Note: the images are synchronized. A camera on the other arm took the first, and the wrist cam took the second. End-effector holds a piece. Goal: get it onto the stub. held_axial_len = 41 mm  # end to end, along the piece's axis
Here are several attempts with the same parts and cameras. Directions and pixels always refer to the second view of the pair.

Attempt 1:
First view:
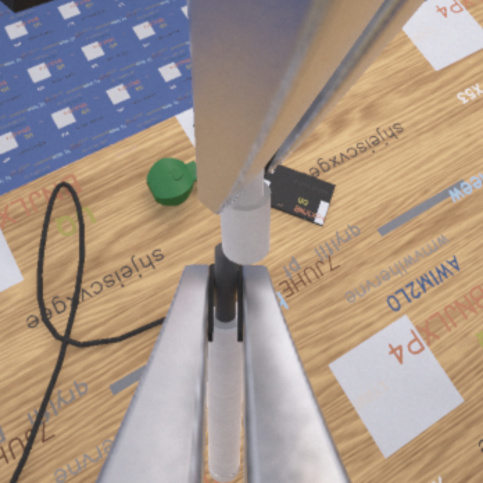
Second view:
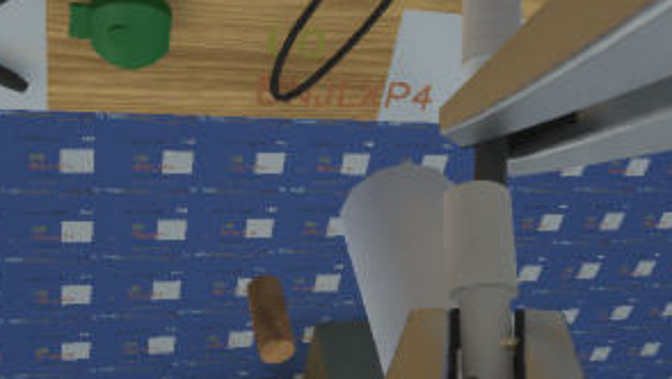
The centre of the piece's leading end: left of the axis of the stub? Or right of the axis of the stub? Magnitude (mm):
2.3 mm left
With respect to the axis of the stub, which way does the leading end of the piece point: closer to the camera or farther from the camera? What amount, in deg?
0°
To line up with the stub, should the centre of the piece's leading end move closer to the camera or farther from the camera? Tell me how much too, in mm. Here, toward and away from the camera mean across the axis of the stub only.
4.1 mm farther
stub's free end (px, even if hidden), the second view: (490, 194)
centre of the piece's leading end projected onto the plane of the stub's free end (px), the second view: (476, 184)
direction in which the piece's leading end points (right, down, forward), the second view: [-0.06, -0.90, 0.43]

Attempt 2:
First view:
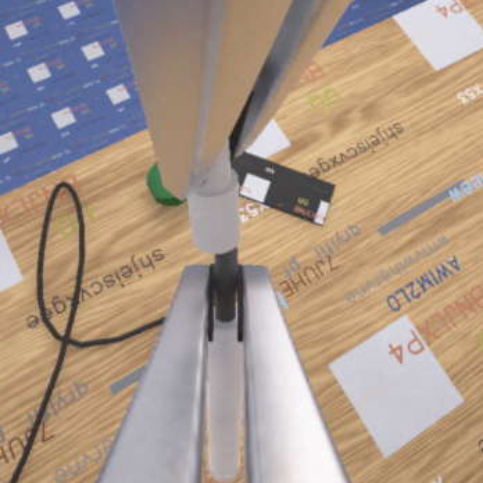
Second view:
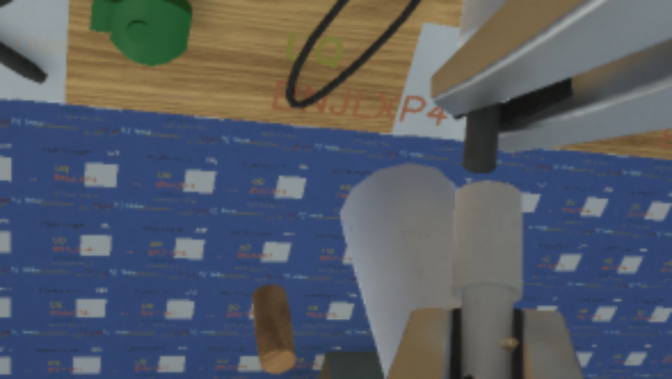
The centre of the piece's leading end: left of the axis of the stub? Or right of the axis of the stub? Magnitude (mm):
1.9 mm right
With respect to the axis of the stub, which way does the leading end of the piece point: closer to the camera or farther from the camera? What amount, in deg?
1° closer
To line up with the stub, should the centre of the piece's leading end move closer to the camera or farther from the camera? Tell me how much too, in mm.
1.3 mm closer
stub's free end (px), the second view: (479, 165)
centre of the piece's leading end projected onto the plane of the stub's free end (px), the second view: (490, 170)
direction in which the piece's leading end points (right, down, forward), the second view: [0.01, -0.89, 0.45]
